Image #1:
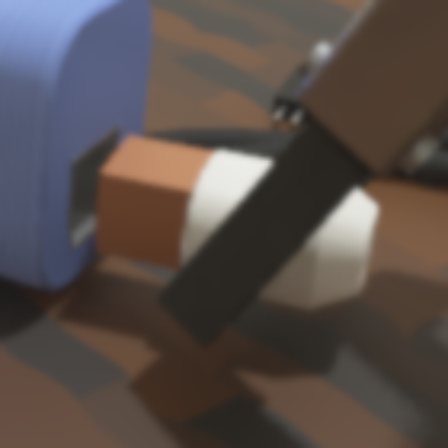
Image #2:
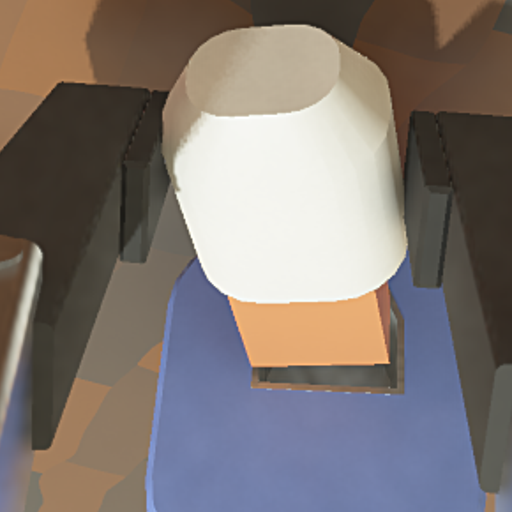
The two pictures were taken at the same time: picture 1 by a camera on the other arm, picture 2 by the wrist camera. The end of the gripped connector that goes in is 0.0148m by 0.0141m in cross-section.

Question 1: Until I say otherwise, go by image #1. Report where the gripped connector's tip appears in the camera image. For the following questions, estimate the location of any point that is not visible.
(109, 196)
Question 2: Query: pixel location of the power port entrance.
(92, 189)
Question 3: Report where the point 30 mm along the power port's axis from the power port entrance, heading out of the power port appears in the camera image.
(283, 243)
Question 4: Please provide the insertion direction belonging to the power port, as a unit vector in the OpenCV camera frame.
[-0.90, -0.25, 0.36]
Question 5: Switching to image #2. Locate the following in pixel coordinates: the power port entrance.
(329, 329)
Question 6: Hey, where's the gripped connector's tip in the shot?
(322, 310)
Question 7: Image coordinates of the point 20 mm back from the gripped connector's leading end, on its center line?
(294, 199)
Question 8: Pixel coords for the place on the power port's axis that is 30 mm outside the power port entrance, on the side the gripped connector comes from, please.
(331, 155)
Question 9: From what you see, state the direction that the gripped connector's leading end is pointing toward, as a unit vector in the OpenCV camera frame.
[0.20, 0.65, 0.73]
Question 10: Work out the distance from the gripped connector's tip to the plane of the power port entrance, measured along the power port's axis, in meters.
0.0025
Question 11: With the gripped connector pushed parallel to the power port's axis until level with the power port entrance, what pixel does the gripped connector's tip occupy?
(322, 323)
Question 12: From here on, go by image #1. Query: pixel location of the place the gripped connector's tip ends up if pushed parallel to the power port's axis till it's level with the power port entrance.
(94, 191)
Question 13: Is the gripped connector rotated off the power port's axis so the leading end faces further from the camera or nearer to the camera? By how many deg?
7° nearer
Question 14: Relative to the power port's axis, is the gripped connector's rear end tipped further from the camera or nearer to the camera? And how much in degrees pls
7° further
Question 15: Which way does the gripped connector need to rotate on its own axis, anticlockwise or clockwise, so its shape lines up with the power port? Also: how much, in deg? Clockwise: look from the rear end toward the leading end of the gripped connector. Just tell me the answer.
1° anticlockwise
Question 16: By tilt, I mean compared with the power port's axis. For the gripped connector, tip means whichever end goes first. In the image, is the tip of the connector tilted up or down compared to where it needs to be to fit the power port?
down
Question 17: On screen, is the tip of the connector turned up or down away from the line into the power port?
down
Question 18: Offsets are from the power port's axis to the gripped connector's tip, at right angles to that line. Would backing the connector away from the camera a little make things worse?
Yes
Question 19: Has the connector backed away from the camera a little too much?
Yes
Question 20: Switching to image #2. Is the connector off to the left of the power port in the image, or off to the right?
It's off to the left.
